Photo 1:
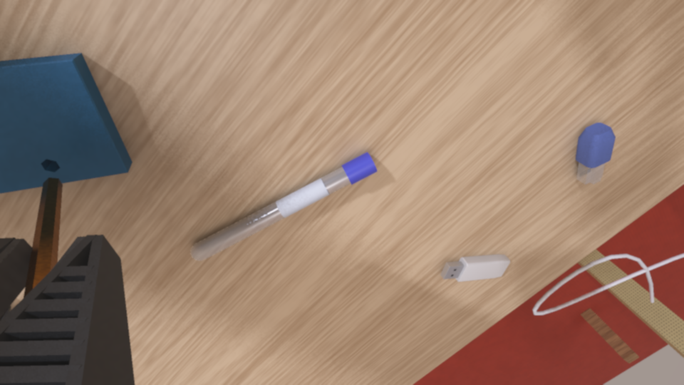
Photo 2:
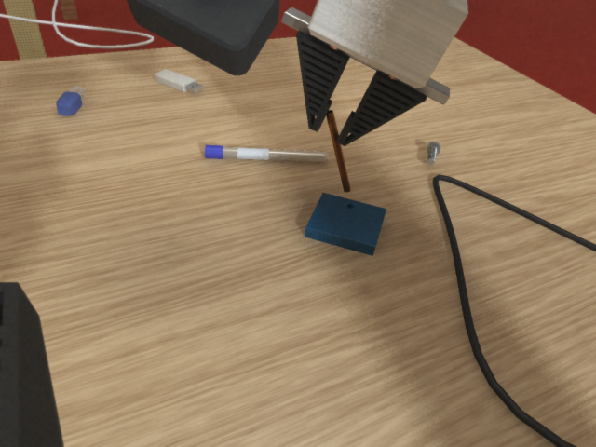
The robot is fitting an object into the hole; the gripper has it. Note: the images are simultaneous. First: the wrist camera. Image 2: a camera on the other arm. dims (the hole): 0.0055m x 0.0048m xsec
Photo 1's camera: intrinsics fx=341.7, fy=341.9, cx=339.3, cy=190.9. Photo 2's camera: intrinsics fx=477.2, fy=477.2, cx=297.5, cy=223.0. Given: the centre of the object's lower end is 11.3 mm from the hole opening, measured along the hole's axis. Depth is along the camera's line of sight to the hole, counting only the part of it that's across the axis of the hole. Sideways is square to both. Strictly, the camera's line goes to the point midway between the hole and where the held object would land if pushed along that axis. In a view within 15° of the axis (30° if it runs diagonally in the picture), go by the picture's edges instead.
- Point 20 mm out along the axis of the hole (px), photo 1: (24, 198)
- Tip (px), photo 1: (53, 183)
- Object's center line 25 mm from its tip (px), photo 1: (48, 219)
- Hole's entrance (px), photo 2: (350, 206)
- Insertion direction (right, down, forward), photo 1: [-0.27, -0.56, 0.78]
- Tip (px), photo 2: (347, 190)
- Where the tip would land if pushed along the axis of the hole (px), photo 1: (65, 166)
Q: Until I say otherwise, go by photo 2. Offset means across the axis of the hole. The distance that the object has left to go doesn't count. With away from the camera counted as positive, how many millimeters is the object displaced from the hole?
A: 1.4 mm
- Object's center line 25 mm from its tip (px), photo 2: (340, 159)
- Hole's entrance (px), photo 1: (50, 165)
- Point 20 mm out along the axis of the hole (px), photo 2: (355, 182)
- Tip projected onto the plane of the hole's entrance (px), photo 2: (344, 203)
